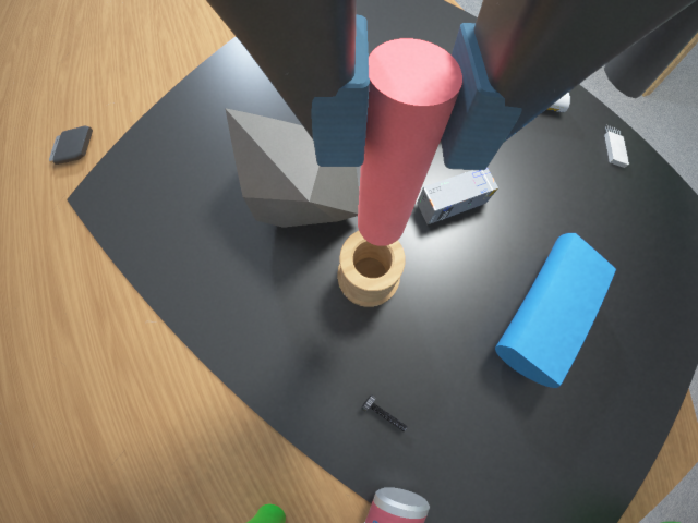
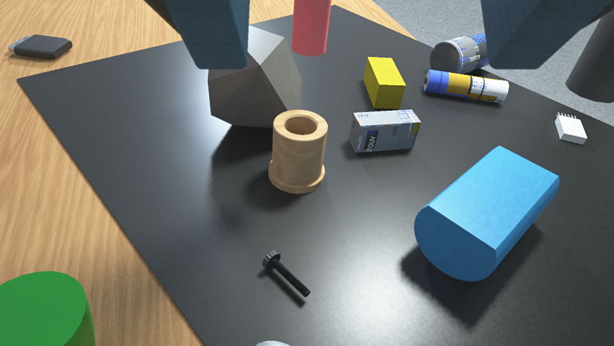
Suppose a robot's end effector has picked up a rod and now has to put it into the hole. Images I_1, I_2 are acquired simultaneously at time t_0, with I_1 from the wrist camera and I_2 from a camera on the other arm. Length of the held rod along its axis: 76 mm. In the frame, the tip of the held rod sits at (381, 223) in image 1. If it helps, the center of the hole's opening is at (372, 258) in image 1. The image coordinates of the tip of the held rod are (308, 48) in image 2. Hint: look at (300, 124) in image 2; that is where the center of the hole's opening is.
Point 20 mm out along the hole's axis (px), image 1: (375, 245)
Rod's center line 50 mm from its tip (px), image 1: (398, 146)
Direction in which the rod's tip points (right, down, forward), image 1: [0.00, 0.26, 0.97]
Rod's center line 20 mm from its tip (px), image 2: (312, 6)
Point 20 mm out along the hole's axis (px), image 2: (303, 92)
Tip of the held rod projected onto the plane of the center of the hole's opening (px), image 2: (301, 123)
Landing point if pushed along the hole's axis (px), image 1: (373, 257)

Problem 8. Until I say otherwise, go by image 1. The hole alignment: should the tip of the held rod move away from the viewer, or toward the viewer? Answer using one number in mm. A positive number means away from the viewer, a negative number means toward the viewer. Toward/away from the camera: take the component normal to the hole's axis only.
-0.7

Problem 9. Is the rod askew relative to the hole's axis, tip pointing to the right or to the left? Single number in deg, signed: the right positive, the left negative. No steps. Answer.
0

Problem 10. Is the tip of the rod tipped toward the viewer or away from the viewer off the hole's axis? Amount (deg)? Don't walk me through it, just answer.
0 degrees

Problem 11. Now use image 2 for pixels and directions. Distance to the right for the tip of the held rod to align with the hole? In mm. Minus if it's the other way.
-0.4
